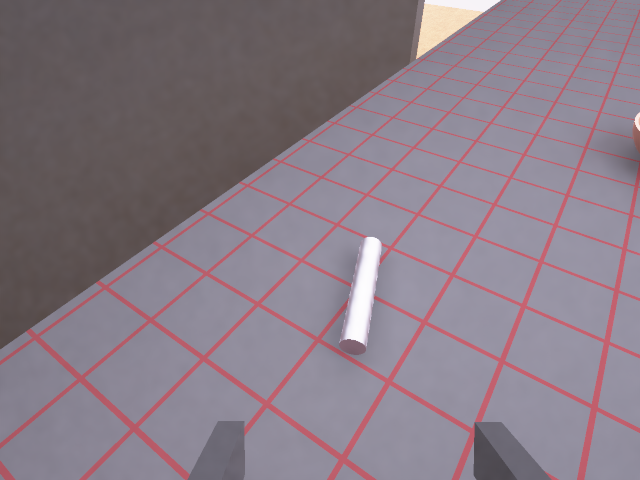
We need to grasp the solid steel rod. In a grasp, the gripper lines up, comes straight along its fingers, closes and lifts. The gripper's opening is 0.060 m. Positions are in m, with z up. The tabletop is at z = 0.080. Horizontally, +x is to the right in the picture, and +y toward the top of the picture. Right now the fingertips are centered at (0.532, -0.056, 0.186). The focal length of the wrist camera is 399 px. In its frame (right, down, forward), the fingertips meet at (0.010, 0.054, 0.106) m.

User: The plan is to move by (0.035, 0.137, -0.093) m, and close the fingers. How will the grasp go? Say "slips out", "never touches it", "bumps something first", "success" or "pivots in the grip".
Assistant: success

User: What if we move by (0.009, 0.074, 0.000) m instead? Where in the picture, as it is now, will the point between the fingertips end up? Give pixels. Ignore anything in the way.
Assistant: (367, 249)

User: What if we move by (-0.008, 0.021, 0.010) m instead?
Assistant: (326, 352)

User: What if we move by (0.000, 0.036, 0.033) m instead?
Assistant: (356, 262)

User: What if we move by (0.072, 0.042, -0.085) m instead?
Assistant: (490, 419)

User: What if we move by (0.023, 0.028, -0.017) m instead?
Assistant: (416, 377)

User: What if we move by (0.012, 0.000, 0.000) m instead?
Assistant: (404, 445)
